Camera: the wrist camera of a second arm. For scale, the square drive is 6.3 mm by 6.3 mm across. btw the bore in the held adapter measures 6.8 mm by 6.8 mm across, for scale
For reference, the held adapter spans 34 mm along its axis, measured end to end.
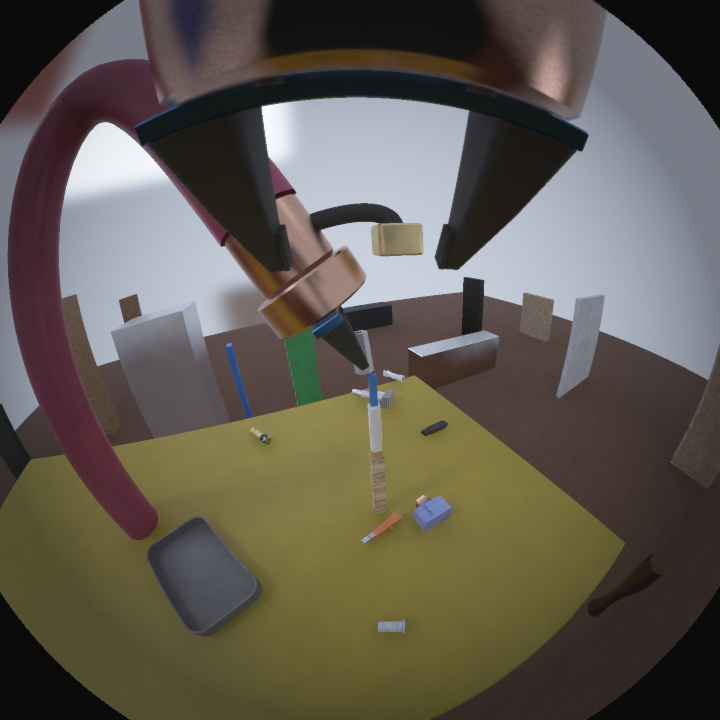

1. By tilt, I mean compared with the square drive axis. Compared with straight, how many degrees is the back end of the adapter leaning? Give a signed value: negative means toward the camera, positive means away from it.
+6.5°

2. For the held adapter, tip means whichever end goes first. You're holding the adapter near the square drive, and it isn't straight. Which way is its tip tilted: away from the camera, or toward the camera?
toward

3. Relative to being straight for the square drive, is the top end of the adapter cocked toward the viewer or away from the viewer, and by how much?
Away from the viewer, 6.5°

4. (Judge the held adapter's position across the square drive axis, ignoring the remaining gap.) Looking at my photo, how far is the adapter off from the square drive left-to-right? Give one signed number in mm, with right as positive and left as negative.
-6.1 mm

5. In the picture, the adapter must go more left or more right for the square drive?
More right

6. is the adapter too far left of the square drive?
yes

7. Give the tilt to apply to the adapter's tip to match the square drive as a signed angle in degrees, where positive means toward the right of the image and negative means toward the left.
-5.9°
